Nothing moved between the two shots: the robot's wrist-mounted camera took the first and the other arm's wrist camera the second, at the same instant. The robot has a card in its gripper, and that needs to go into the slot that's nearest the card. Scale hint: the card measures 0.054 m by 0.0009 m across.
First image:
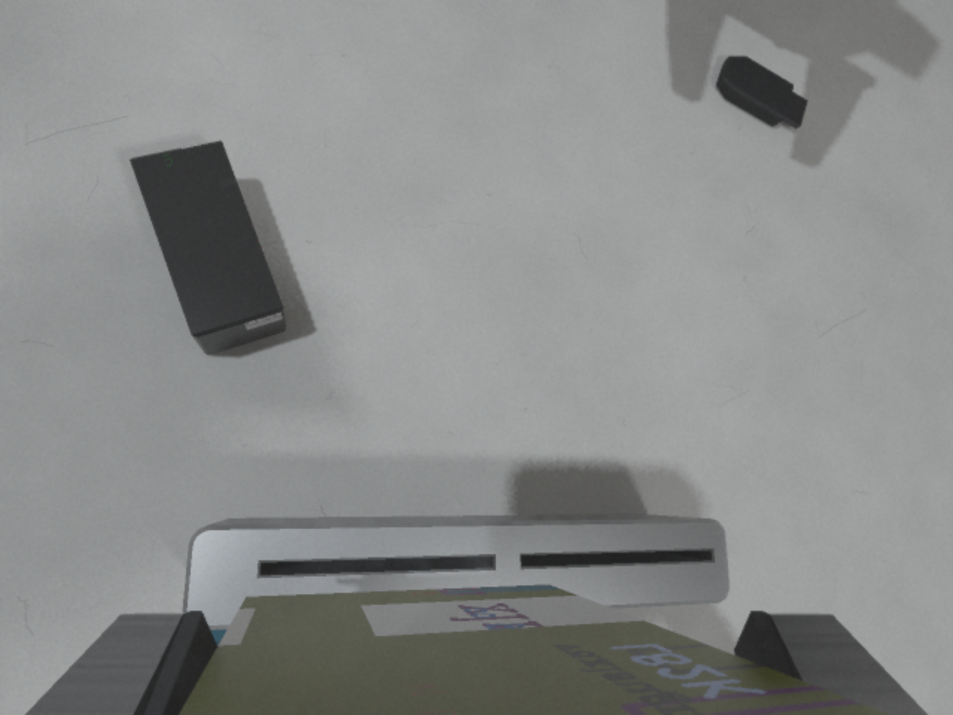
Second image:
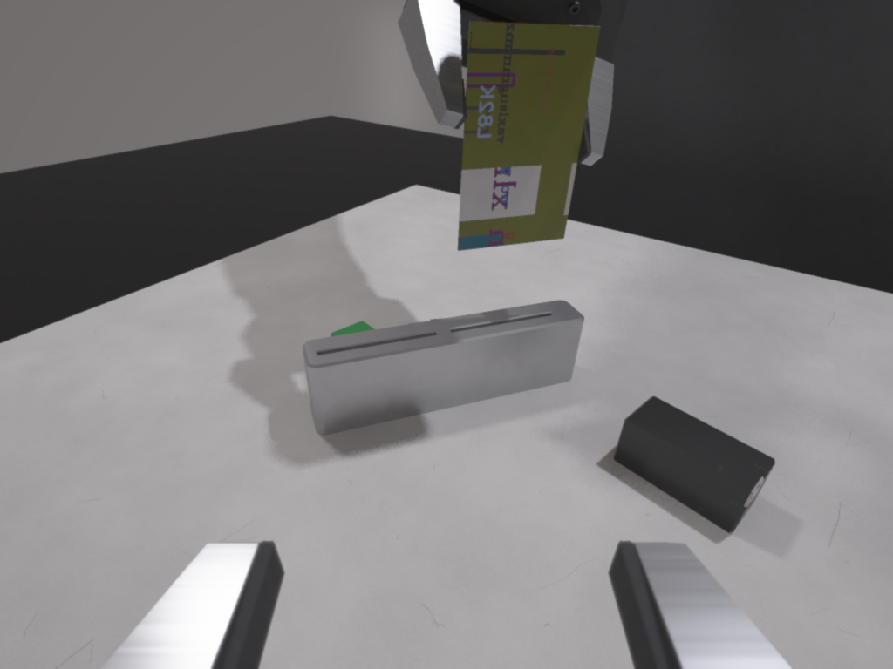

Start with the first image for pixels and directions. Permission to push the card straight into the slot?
Yes. It's lined up and straight, so slide it straight in.
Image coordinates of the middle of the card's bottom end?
(406, 592)
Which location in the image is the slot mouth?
(382, 565)
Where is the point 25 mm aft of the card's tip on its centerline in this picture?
(434, 620)
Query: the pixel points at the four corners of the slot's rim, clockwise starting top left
(260, 562), (494, 556), (494, 568), (259, 576)
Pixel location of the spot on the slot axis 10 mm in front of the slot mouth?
(387, 570)
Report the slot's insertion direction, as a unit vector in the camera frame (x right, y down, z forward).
[-0.26, 0.20, 0.94]
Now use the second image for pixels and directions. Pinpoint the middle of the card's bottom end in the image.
(512, 244)
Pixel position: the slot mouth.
(503, 321)
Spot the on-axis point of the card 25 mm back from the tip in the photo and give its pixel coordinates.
(518, 189)
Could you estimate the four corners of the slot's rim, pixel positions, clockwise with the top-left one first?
(449, 328), (550, 311), (553, 314), (451, 331)
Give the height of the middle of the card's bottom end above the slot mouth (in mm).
41.0
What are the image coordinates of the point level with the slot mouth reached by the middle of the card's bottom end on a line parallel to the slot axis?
(503, 321)
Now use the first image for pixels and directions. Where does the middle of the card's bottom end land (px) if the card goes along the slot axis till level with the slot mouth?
(380, 566)
